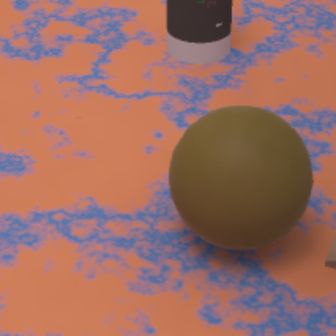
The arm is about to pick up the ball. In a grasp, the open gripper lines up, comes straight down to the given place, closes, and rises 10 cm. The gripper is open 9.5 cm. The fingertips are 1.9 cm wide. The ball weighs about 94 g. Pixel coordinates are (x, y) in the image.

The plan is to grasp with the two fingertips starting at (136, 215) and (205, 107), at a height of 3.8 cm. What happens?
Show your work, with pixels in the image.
Way in: clear.
The fingers overlap it by 1.9 cm from their tips.
They meet a corner or a slope.
That's too steep for friction to hold.
Answer: It slips out as the fingers close.
